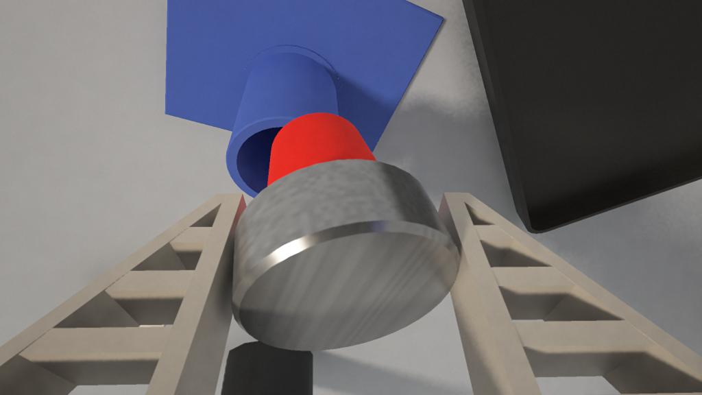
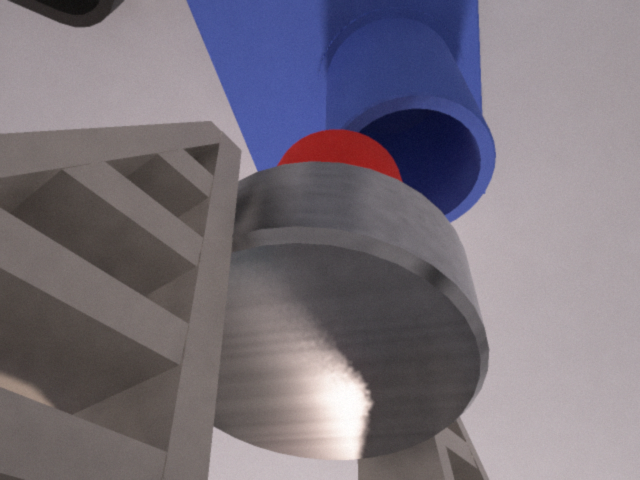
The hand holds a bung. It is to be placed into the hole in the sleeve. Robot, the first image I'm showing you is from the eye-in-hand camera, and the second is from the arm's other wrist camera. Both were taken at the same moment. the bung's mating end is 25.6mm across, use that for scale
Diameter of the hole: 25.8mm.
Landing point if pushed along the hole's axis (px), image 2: (337, 165)
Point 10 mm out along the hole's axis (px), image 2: (416, 206)
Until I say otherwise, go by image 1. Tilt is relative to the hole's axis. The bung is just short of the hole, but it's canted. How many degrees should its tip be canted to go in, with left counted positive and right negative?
-7°
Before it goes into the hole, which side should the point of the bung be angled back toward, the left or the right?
It should be angled back toward the right.
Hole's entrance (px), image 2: (408, 173)
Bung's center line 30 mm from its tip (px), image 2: (320, 313)
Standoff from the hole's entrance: 7 mm
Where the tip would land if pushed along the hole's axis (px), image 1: (317, 135)
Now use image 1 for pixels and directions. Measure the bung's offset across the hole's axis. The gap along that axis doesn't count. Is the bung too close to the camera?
Yes.
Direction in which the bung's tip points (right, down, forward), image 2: [0.10, -0.59, 0.81]
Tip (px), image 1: (318, 153)
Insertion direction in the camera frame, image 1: [-0.09, -0.70, 0.71]
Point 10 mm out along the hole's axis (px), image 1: (284, 193)
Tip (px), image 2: (337, 189)
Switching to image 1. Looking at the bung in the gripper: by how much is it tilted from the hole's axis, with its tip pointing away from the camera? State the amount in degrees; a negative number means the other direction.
1
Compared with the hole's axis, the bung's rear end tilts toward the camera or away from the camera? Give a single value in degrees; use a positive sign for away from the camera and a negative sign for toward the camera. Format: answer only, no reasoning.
-1
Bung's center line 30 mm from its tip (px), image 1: (342, 257)
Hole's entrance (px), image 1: (286, 167)
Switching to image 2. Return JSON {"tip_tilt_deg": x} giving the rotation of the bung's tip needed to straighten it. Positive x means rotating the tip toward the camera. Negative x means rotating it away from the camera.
{"tip_tilt_deg": 7}
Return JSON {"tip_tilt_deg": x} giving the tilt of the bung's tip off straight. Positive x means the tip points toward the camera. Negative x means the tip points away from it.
{"tip_tilt_deg": -7}
